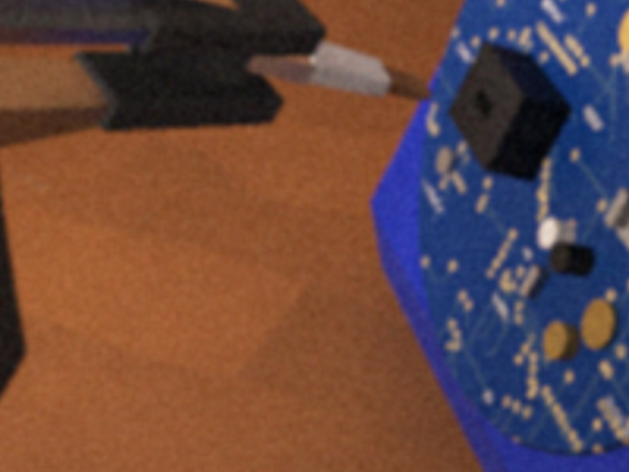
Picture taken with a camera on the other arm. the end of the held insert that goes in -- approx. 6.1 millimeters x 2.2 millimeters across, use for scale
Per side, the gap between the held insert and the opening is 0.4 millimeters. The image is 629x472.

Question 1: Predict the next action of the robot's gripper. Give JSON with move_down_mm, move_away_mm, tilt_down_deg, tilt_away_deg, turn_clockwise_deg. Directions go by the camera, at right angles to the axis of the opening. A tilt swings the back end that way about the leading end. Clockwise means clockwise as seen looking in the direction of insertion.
{"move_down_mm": -0.1, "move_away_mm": 0.0, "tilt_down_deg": 0, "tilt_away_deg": 0, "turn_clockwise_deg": 0}
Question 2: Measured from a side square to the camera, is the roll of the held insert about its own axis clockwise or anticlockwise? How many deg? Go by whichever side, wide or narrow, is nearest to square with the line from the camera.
Hard to tell from this view: probably between 55.0° clockwise and 14.0° clockwise. I'd look again from closer, or from another side.
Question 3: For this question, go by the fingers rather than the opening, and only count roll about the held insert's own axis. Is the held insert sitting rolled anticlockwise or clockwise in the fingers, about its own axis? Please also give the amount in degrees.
Can't tell exactly from this view: somewhere between 28.0° clockwise and 13.0° anticlockwise. A closer look or another angle would help.
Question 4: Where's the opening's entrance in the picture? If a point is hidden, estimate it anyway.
(483,104)
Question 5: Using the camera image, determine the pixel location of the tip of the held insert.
(427,90)
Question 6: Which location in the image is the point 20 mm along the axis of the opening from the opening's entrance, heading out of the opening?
(383,78)
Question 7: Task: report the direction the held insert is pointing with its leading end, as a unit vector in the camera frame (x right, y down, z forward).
[0.82, 0.27, 0.50]
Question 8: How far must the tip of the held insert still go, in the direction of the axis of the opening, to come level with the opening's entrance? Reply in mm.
11.4 mm
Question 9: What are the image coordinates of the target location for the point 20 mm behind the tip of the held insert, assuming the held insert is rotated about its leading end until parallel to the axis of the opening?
(323,63)
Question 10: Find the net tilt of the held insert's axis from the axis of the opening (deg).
0.1°
